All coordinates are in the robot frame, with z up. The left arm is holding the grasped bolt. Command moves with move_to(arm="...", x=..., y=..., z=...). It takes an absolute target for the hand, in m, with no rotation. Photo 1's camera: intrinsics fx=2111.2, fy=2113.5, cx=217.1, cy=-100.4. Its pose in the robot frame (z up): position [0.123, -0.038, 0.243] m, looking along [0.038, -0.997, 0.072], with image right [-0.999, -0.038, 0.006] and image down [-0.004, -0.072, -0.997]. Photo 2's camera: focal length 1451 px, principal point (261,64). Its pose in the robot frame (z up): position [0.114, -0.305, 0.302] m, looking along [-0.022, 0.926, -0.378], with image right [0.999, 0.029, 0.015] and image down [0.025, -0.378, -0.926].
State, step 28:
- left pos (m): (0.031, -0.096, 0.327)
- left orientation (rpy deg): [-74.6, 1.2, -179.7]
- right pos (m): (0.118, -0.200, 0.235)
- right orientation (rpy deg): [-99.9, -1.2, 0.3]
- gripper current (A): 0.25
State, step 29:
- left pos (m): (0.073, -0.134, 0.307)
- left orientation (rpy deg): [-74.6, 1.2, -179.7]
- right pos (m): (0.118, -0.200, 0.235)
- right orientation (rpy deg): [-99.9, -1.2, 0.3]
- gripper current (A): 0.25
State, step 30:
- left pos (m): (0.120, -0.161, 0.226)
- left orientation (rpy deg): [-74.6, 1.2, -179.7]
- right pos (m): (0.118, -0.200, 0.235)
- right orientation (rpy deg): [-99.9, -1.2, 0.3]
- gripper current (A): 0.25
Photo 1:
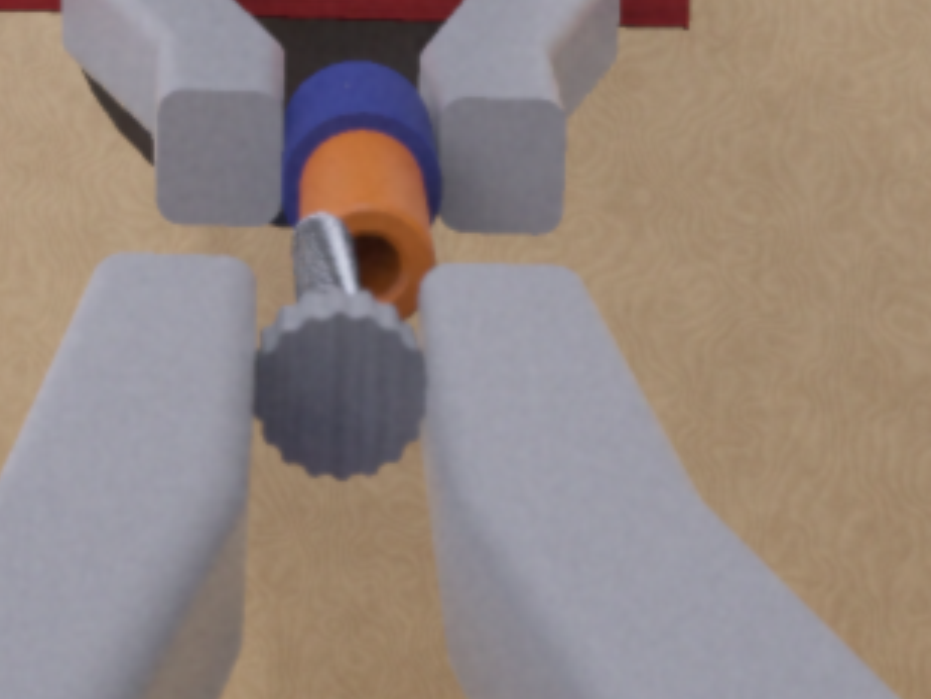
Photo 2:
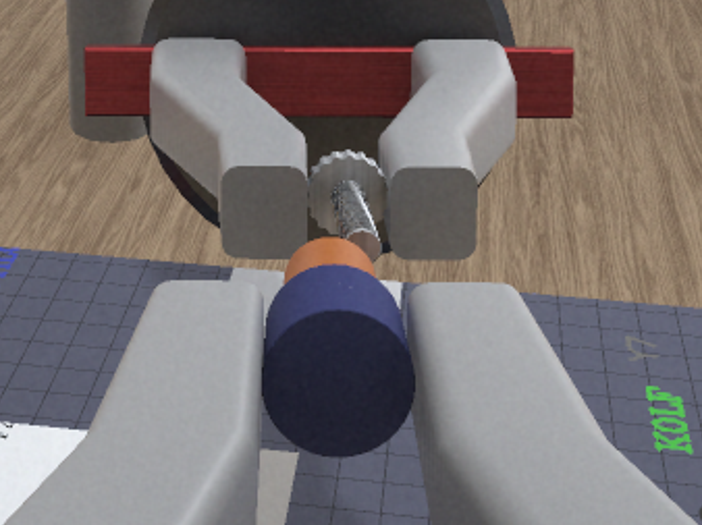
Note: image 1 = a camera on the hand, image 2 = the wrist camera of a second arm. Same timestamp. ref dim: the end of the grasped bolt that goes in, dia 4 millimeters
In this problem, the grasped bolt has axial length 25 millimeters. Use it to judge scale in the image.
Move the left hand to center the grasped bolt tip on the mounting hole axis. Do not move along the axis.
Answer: move_to(arm="left", x=0.117, y=-0.162, z=0.223)

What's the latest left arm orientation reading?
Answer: [-74.6, 1.2, -179.7]

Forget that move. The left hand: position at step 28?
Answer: (0.031, -0.096, 0.327)

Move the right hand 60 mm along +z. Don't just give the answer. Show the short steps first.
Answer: Now at (0.118, -0.200, 0.235)
Move by (0.000, 0.000, 0.060)
x: 0.118 + 0.000 = 0.118
y: -0.200 + 0.000 = -0.200
z: 0.235 + 0.060 = 0.295
Answer: move_to(arm="right", x=0.118, y=-0.200, z=0.295)
